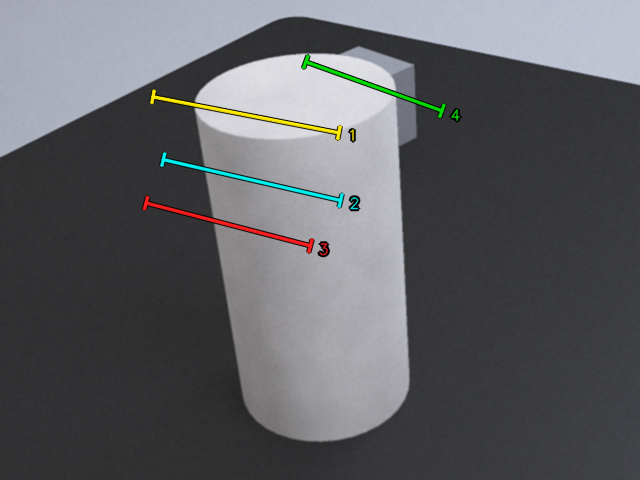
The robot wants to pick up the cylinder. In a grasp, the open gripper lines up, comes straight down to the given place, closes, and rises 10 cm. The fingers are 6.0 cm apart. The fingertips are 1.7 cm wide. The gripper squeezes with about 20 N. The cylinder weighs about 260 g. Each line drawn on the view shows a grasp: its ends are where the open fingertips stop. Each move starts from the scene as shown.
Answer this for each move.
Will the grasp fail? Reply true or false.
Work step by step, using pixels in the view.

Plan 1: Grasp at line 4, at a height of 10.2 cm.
Open fingertips: (305, 61) and (441, 110)
Way in: clear.
The fingers overlap it by 0.8 cm from their tips.
They meet a corner or a slope.
That's too steep for friction to hold.
Answer: true

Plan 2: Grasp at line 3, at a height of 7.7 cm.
Open fingertips: (146, 203) and (310, 245)
Way in: a finger hits the cylinder at (322, 132).
Answer: true
